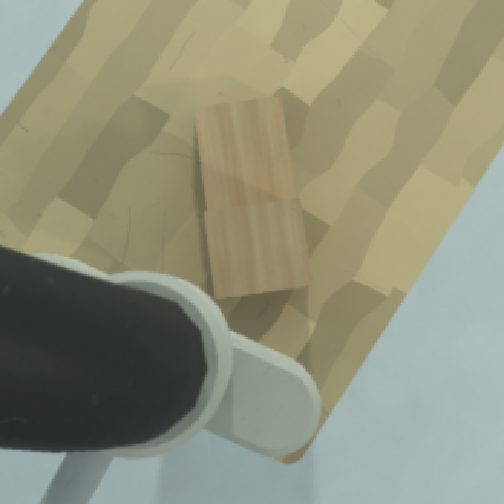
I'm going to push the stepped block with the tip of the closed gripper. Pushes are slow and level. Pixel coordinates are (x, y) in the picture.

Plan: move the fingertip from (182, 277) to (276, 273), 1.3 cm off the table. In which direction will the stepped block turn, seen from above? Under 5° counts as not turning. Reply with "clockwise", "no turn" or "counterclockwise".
counterclockwise
